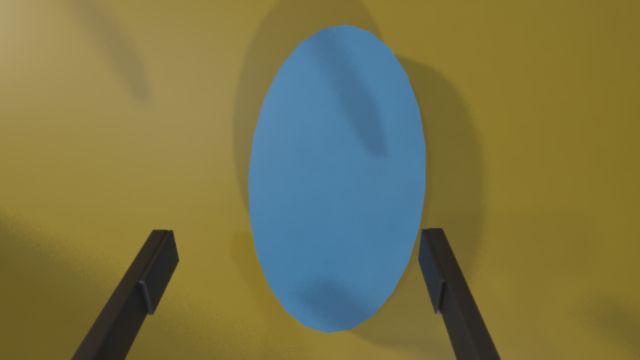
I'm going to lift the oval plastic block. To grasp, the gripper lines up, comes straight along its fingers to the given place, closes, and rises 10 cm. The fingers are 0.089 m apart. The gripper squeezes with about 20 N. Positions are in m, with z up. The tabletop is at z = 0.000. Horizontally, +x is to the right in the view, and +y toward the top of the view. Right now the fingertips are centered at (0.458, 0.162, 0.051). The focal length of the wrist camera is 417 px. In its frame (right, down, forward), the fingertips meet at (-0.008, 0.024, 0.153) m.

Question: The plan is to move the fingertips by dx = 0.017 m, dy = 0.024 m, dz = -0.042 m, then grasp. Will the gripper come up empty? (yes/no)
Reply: no

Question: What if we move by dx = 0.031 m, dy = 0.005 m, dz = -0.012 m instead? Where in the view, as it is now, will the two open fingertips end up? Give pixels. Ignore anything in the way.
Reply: (264, 225) and (490, 224)

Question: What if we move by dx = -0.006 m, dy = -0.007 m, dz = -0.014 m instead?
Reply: (174, 256) and (396, 255)

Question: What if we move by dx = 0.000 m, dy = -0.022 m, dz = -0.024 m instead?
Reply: (197, 286) and (406, 285)

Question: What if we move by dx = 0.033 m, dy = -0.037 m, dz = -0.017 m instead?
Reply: (272, 325) and (489, 325)

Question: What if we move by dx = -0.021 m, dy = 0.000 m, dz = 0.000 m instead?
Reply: (118, 245) and (361, 244)
